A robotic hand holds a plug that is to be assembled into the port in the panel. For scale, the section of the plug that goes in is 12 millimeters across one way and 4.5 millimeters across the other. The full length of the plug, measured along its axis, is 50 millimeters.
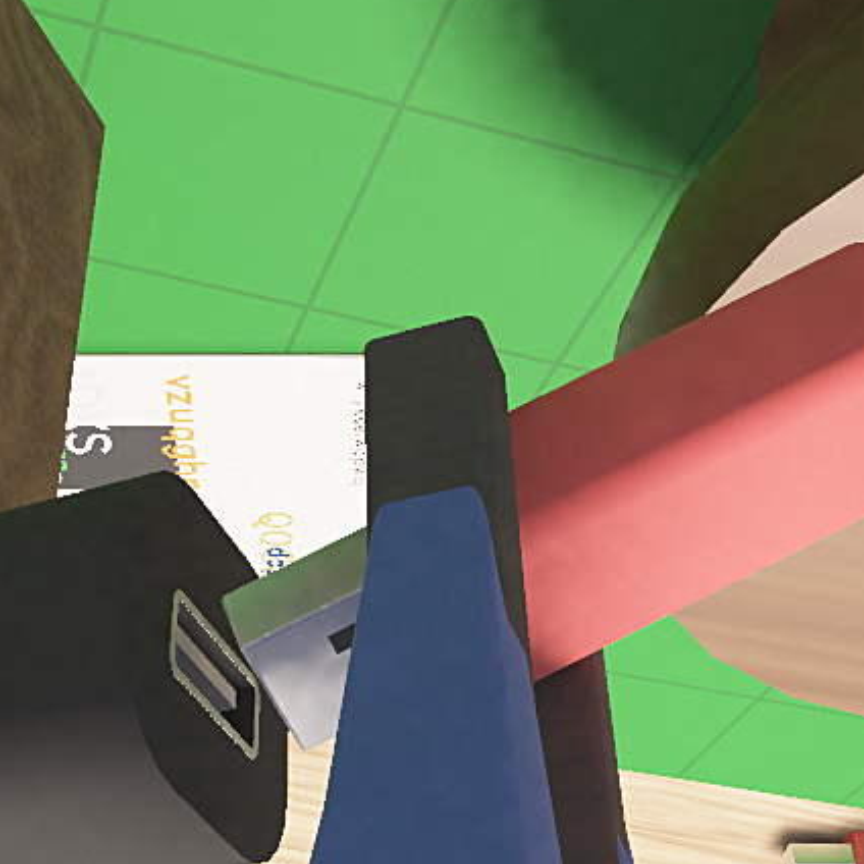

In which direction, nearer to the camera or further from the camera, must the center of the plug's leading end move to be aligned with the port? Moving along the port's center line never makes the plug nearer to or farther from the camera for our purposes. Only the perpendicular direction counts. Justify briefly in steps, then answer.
Tip at (262, 677), port at (216, 676)
Gap along the axis ≈ 6.8 mm
Pushed straight in, it lands at (162, 698)
Its miss has a component of 57.7 px nearer to the camera
Scale that way ≈ 6.15 px/mm
Offset = 57.7 / 6.15 = 9.4 mm
Final answer: further
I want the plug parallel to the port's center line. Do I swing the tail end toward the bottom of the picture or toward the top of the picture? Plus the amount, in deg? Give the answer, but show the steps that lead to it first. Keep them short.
Tip at (262, 677)
30 mm back along its center line: (699, 461)
If it were straight, that would be at (752, 572)
The difference has a component of 124.8 px toward the top of the picture
At about 17.09 px/mm, that's 124.8 / 17.09 = 7.3 mm
Its tail end leans asin(7.3 / 30) = 14° that way, so its tip points toward the bottom of the picture
Final answer: down, 14°
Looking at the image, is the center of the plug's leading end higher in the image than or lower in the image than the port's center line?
lower
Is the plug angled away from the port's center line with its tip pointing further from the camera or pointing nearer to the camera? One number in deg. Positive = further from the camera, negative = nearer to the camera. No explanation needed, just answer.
-16
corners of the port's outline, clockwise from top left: (178, 597), (255, 687), (253, 751), (173, 664)
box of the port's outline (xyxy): [173, 597, 255, 751]
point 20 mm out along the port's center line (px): (499, 615)
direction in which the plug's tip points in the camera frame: [-0.90, 0.44, -0.04]
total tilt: 21°
